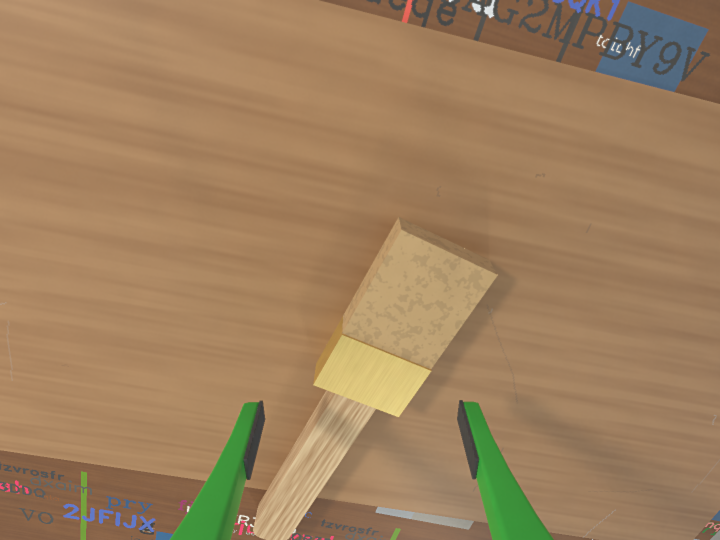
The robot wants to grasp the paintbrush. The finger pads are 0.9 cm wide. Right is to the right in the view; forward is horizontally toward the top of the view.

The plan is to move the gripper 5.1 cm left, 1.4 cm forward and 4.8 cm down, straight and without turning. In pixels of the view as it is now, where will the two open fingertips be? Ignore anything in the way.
(163, 304) and (321, 304)

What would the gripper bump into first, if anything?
The paintbrush

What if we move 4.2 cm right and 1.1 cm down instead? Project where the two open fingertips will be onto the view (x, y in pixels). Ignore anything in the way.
(383, 387) and (565, 387)

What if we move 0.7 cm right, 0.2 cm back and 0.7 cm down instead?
(287, 399) and (472, 398)

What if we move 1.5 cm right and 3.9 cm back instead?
(311, 486) and (486, 485)

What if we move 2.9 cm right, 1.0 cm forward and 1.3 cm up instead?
(344, 416) and (560, 416)

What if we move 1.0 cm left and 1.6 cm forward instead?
(229, 372) and (432, 372)

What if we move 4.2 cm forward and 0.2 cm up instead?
(250, 309) and (472, 309)
